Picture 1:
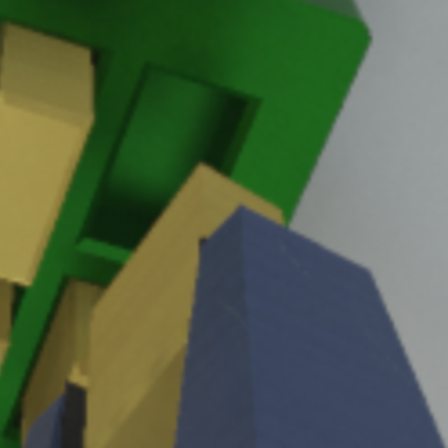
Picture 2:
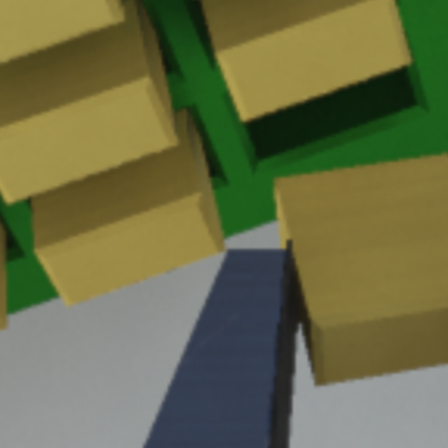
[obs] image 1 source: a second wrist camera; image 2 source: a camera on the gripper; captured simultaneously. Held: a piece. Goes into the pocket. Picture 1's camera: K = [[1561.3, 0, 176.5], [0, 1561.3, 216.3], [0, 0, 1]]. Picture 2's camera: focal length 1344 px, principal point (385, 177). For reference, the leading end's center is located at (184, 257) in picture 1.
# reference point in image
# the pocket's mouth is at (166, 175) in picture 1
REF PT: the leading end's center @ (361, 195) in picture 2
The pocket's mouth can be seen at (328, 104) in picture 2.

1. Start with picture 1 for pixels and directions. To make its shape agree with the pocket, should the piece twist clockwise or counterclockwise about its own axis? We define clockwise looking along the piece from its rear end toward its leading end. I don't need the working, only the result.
Counterclockwise
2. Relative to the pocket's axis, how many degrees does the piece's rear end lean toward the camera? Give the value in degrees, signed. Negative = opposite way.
0
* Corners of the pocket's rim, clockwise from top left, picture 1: (151, 73), (250, 104), (180, 270), (85, 242)
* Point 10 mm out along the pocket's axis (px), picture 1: (171, 216)
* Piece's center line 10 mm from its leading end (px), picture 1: (187, 307)
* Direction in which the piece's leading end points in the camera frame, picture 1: [-0.02, -0.47, 0.88]
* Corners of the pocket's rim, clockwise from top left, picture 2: (232, 97), (400, 39), (420, 110), (259, 166)
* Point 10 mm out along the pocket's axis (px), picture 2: (345, 149)
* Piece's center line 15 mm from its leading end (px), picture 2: (388, 275)
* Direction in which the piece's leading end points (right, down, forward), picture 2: [-0.21, -0.57, 0.79]
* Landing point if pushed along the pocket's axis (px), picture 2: (329, 110)
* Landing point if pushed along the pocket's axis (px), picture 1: (174, 178)
